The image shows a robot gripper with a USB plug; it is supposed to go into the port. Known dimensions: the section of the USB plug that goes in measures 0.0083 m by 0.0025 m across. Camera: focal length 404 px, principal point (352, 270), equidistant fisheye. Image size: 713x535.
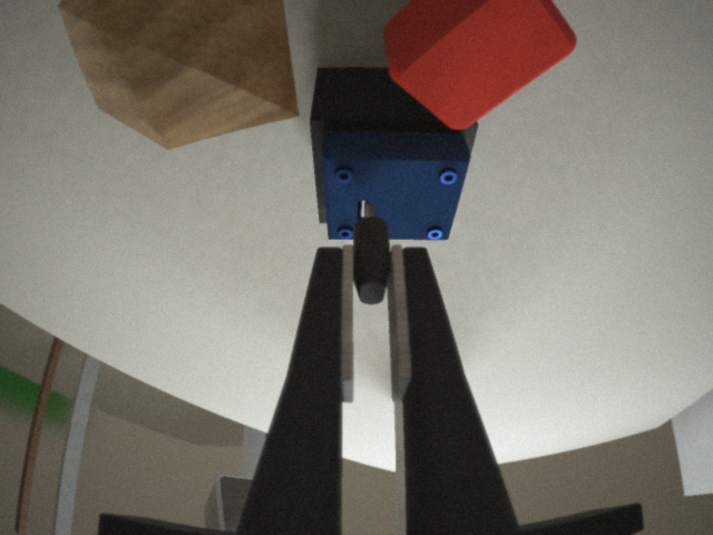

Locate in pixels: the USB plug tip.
(369, 213)
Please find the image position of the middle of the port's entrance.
(363, 210)
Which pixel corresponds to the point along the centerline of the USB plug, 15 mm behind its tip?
(371, 260)
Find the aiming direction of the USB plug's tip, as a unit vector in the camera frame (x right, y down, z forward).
[0.00, -0.83, 0.56]
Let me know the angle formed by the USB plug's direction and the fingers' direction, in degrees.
0.0
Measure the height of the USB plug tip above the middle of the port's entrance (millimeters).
7
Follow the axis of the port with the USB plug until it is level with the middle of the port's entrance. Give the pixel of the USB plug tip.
(369, 195)
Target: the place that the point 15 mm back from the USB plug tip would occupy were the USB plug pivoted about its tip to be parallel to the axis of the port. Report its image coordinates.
(371, 260)
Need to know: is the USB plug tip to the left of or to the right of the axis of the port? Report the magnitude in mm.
2 mm right
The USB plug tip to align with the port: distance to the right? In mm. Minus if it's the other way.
-2
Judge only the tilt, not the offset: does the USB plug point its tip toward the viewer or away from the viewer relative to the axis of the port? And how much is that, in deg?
0.0 degrees
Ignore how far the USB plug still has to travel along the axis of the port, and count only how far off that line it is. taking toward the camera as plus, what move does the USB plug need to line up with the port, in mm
-6 mm
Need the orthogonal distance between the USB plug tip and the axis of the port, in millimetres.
6
